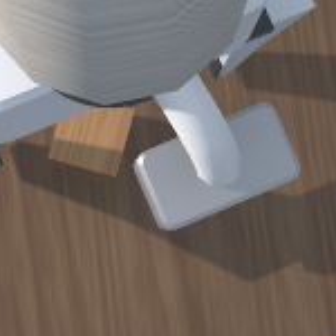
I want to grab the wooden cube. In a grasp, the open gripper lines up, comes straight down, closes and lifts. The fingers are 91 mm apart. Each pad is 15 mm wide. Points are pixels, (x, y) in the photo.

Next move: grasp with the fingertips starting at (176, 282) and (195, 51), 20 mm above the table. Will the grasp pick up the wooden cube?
No.
